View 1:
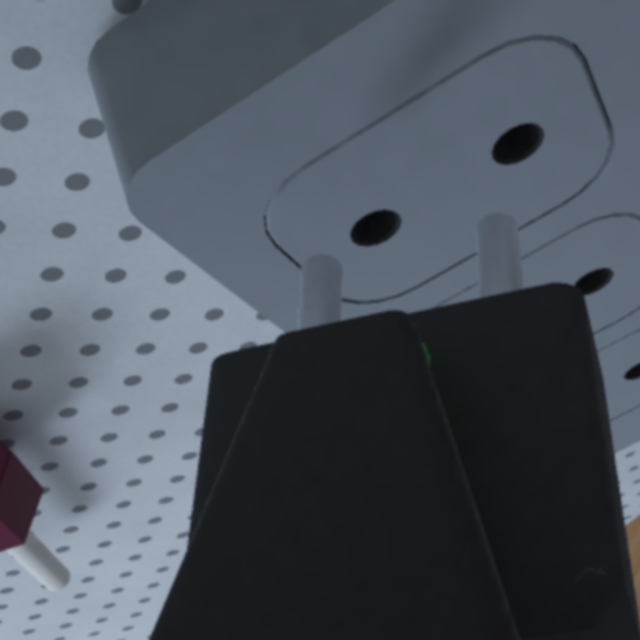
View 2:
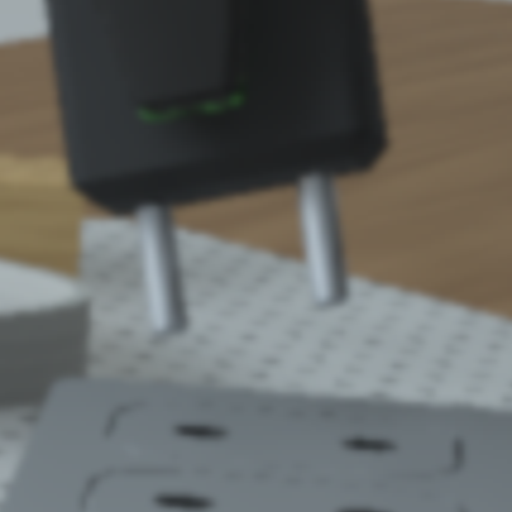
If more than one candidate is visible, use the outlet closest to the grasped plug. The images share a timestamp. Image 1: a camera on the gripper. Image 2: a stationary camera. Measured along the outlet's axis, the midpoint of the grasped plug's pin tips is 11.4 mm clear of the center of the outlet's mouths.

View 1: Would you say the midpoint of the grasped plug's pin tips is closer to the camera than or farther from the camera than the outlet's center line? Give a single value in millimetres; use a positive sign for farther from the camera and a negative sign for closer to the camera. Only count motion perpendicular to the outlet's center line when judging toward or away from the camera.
-9.2
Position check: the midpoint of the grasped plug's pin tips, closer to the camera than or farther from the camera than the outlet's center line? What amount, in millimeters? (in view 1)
Closer, 9.2 mm
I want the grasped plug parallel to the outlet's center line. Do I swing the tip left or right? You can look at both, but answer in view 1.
Left
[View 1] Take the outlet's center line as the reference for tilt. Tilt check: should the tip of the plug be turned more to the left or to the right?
left
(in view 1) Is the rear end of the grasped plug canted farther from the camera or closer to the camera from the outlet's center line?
Closer
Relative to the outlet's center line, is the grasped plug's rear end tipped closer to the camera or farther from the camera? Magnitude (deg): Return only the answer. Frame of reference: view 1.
Closer, 15 deg
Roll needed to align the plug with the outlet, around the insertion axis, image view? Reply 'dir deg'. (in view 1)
ccw 9
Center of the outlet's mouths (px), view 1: (445, 187)
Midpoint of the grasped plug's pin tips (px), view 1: (407, 246)
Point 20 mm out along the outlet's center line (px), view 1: (509, 324)
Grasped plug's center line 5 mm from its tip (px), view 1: (408, 280)
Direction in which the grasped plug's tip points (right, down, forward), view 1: [0.00, -0.82, 0.57]
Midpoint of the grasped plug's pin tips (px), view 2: (251, 320)
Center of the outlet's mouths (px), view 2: (284, 438)
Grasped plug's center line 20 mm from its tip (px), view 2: (227, 147)
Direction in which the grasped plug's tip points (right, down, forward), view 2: [0.14, 0.99, 0.00]
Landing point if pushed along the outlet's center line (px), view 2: (243, 417)
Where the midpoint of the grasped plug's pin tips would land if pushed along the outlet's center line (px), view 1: (372, 166)
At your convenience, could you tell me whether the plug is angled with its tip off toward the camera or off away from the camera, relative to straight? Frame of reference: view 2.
Toward
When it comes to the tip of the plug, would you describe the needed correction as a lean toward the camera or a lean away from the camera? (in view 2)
Away
